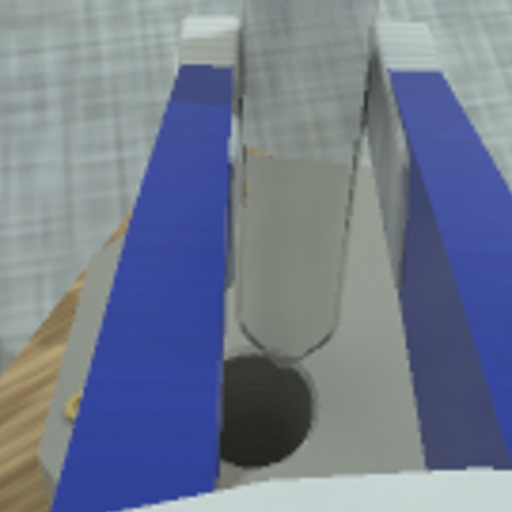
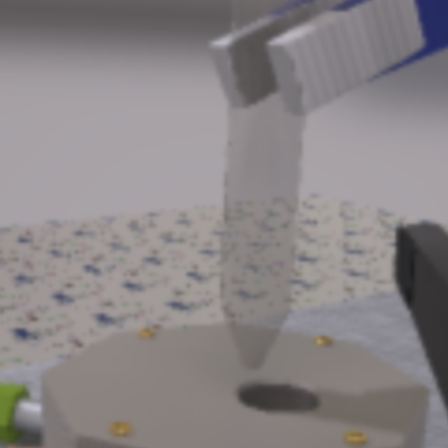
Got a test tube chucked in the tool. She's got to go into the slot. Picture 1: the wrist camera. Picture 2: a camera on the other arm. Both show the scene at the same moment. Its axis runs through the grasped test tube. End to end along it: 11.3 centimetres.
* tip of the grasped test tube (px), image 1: [284, 356]
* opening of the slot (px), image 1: [253, 405]
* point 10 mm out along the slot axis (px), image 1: [252, 373]
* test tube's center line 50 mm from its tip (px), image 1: [297, 177]
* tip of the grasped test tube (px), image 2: [251, 366]
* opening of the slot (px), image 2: [279, 395]
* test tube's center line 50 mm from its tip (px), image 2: [263, 162]
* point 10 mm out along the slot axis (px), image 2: [281, 356]
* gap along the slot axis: 6 mm
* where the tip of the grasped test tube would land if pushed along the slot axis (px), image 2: [250, 390]
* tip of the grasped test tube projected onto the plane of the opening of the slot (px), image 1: [284, 376]

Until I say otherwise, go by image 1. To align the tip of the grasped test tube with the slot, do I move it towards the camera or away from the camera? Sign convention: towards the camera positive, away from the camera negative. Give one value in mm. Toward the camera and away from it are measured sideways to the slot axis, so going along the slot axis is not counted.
5

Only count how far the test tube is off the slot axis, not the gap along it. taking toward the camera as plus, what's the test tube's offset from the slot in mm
-5 mm

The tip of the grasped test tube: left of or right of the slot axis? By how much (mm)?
right, 5 mm

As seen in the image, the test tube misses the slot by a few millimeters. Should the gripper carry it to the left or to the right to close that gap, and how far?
To the left, 5 mm

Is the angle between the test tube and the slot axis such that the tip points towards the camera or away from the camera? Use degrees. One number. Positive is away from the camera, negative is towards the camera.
2

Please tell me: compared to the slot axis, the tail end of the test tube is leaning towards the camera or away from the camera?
towards

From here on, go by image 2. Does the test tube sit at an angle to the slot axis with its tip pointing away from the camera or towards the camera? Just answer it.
towards

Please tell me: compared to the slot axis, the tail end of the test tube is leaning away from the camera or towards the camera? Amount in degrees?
away, 3 deg

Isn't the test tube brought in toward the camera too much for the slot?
No

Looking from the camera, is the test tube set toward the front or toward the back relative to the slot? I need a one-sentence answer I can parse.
It is set toward the back.

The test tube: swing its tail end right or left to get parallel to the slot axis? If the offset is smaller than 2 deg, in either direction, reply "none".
none
